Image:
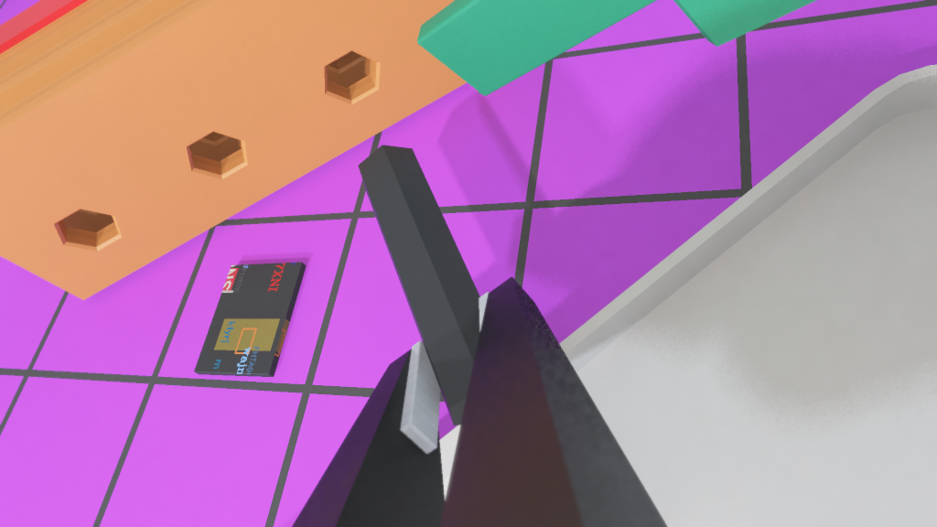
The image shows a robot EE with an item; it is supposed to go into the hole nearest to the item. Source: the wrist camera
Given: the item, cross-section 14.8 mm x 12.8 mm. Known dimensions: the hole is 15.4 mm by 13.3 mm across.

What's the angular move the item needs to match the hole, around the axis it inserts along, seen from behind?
14 degrees clockwise
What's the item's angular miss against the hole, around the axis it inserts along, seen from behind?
14 degrees counterclockwise
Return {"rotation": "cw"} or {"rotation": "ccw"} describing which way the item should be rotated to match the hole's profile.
{"rotation": "cw"}
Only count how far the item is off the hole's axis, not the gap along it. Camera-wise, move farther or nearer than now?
Farther
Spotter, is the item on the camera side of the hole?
Yes
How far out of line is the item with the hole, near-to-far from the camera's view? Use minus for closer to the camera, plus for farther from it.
-2.4 mm
